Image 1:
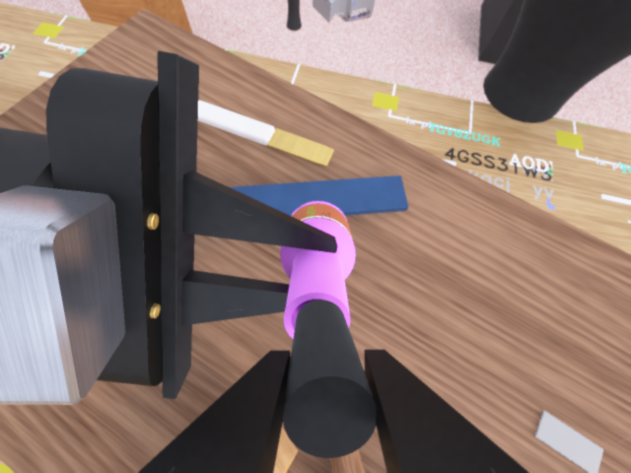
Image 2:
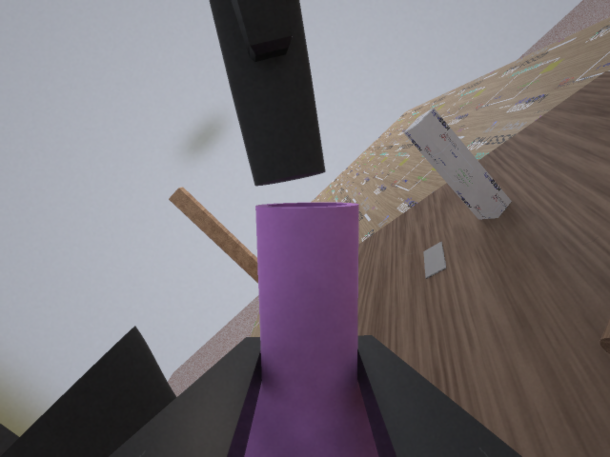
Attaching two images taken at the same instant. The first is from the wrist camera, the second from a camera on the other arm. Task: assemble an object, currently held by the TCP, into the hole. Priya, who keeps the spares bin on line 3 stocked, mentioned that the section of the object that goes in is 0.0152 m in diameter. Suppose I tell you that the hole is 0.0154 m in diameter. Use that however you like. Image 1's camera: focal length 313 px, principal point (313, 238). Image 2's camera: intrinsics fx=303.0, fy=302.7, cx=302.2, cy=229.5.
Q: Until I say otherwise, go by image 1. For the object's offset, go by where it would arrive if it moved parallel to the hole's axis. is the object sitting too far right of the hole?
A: yes
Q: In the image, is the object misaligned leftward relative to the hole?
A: No
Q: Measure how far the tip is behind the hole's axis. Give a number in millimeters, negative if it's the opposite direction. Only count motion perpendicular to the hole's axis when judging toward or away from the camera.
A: -3.0
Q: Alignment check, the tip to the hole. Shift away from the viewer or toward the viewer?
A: Away
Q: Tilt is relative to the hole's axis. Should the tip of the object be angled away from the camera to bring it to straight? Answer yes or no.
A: no
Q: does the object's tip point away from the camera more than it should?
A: yes
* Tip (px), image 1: (320, 322)
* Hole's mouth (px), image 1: (317, 321)
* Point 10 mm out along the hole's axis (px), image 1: (316, 343)
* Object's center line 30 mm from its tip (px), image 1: (328, 397)
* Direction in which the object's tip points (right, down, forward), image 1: [-0.02, -0.20, 0.98]
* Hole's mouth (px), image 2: (307, 204)
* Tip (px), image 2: (290, 178)
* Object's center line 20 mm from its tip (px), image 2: (269, 72)
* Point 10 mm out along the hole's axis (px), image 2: (306, 151)
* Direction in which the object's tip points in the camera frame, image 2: [0.19, 0.97, 0.12]
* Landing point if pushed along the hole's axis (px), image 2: (290, 204)
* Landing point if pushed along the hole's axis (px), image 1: (320, 312)
